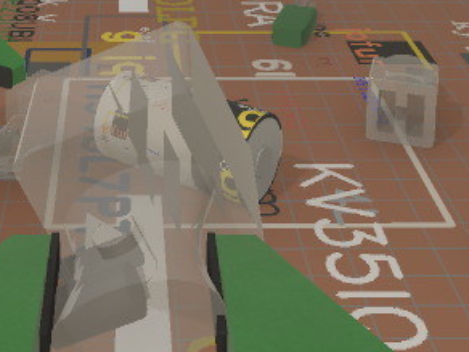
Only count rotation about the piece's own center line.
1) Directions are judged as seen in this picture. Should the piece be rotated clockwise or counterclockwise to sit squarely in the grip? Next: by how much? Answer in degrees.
Clockwise, 25 degrees

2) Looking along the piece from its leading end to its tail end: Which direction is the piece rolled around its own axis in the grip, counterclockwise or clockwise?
Clockwise
